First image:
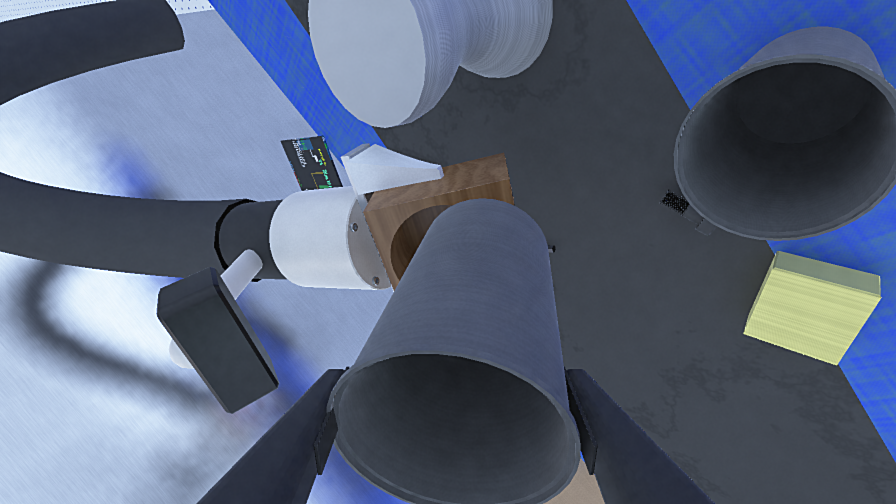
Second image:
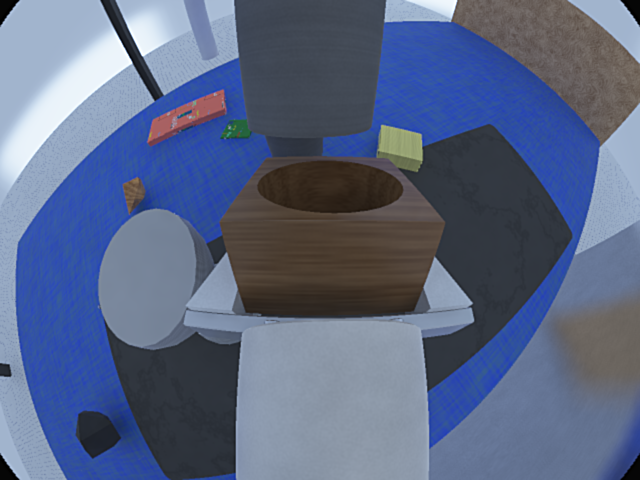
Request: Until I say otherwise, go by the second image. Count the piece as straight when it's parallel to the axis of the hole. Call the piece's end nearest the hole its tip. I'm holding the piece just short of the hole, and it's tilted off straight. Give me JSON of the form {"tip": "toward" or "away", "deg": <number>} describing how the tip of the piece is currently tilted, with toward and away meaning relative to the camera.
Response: {"tip": "away", "deg": 7}

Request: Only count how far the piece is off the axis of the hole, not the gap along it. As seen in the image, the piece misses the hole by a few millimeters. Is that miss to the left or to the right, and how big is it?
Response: To the left, 8.2 mm

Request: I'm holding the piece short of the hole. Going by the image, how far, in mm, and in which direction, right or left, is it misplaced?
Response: 8.2 mm, left

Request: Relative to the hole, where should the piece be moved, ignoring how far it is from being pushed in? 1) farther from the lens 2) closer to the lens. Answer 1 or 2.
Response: 2
